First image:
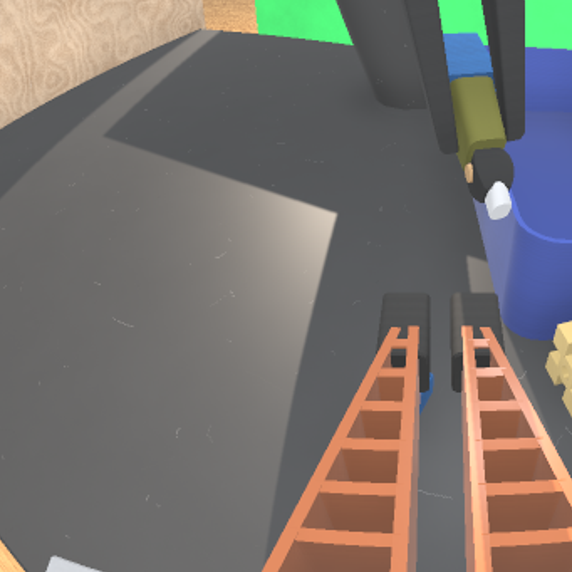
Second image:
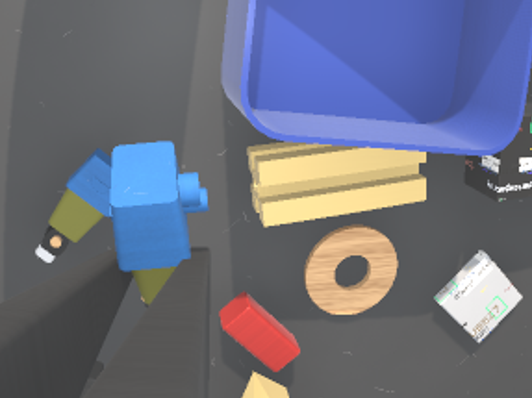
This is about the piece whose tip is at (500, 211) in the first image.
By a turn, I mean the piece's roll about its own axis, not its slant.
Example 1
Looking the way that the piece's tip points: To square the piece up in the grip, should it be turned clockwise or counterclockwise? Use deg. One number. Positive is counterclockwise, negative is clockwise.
-9
